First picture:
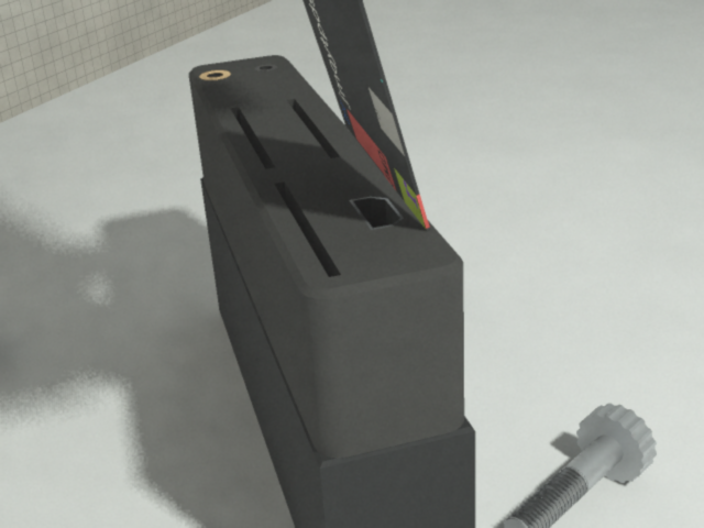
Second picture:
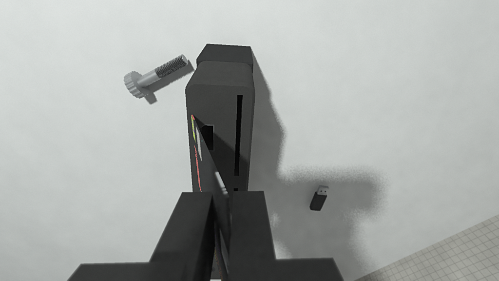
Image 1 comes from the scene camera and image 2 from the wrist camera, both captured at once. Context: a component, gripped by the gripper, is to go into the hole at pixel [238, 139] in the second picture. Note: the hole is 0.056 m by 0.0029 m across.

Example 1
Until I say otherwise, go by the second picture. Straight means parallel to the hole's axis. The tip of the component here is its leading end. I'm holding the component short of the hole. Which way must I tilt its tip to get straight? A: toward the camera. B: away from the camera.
A
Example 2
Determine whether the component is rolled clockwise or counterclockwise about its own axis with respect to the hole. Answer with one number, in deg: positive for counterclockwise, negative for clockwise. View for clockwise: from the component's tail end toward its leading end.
3
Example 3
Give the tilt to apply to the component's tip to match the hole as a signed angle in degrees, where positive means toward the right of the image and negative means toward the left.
+14°
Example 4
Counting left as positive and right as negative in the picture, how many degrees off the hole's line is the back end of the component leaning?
-14°
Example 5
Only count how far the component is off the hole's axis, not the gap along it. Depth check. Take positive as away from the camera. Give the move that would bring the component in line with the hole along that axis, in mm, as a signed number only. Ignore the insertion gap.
-14.3
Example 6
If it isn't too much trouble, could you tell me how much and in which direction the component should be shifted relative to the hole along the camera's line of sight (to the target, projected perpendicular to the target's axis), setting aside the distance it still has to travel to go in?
14.3 mm toward the camera
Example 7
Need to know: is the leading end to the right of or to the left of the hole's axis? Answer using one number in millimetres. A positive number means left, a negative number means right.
23.0
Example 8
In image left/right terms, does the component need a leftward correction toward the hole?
No
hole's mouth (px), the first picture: (304, 224)
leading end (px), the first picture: (384, 173)
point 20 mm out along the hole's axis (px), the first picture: (297, 148)
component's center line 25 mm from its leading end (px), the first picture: (359, 95)
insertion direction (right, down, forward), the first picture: [0.06, 0.88, 0.47]
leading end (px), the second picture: (196, 157)
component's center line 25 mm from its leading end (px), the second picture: (202, 177)
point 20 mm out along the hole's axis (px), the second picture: (237, 158)
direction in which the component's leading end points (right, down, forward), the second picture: [-0.31, -0.34, 0.89]
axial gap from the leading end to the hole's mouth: 4.8 mm
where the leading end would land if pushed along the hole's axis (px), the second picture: (197, 153)
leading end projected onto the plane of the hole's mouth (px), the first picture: (385, 190)
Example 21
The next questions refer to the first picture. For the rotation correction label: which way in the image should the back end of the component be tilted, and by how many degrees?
Right, 13°
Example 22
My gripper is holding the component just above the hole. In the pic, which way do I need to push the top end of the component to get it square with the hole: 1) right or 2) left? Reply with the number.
1
